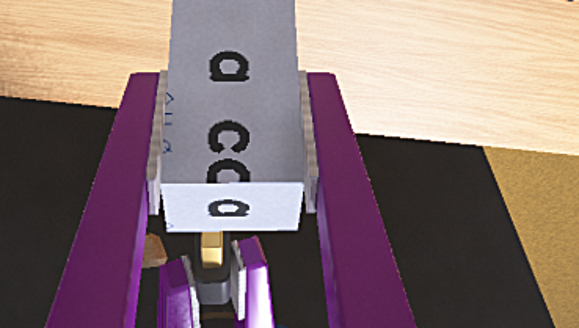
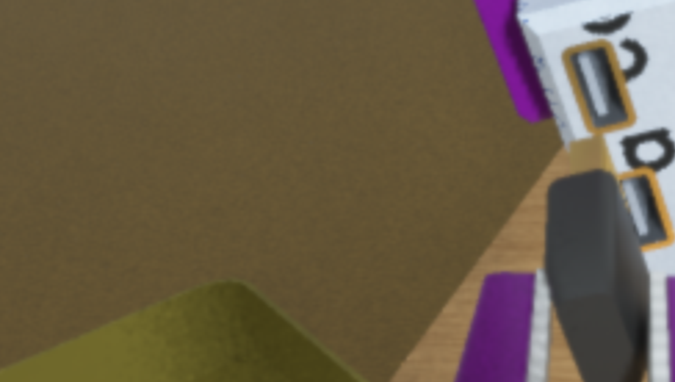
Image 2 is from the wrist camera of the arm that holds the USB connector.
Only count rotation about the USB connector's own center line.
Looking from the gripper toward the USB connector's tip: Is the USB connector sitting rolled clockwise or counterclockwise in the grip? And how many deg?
Counterclockwise, 17°
